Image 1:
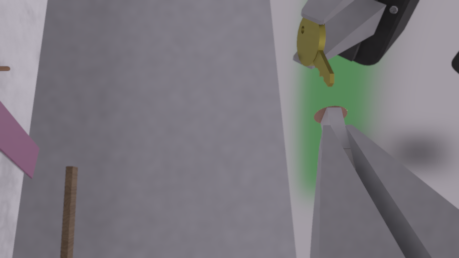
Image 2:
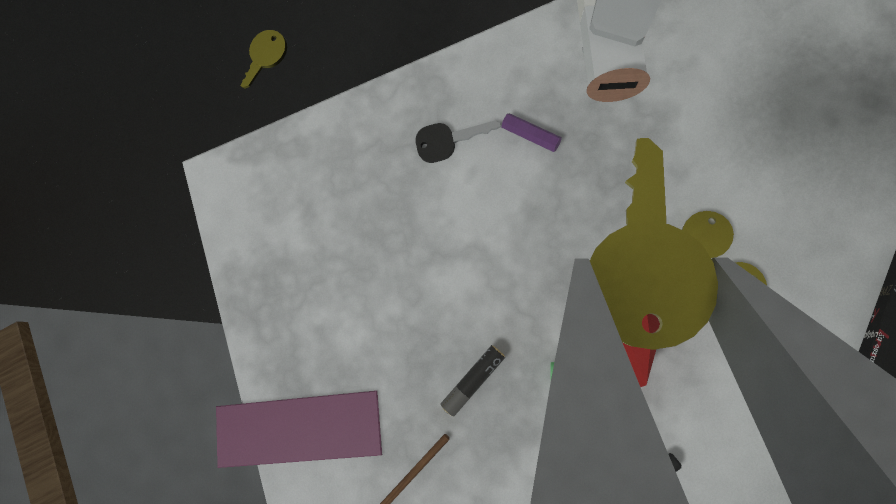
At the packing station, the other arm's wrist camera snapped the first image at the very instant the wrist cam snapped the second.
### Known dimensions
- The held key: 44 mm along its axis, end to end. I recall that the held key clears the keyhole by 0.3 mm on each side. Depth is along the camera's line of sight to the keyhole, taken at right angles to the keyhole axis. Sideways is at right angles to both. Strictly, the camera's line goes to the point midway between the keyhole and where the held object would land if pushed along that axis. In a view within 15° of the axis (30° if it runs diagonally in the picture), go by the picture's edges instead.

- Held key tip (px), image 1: [330, 84]
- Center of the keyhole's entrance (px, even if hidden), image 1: [330, 115]
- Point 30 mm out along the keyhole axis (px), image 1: [319, 63]
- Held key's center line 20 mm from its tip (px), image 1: [316, 54]
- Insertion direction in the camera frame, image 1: [0.00, 0.85, -0.53]
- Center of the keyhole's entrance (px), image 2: [617, 85]
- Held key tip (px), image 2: [642, 139]
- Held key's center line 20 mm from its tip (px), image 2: [646, 232]
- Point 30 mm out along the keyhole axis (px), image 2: [636, 212]
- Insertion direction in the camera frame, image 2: [-0.05, -0.96, 0.28]
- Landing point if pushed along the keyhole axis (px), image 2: [632, 80]
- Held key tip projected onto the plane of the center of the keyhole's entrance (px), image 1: [336, 111]
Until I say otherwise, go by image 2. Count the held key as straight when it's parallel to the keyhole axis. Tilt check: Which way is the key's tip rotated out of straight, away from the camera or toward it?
The tip is rotated 7° toward the camera.
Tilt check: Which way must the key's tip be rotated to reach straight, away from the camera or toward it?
The tip must be rotated 7° away from the camera.
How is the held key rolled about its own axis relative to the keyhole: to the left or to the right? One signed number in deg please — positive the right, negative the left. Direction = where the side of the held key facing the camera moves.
-9
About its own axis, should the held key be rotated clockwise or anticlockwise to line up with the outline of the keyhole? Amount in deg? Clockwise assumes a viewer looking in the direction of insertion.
9 deg clockwise
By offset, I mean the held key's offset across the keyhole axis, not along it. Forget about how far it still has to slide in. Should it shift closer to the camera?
No
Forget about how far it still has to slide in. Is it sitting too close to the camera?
Yes
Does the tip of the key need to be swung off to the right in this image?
No.
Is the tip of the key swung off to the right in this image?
Yes.
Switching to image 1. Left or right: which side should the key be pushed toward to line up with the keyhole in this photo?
left
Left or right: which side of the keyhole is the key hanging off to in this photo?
right
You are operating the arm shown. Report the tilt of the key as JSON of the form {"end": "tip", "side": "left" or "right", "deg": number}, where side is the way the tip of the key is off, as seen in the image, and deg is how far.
{"end": "tip", "side": "right", "deg": 9}
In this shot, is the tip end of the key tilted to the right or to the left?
It's tilted to the right.
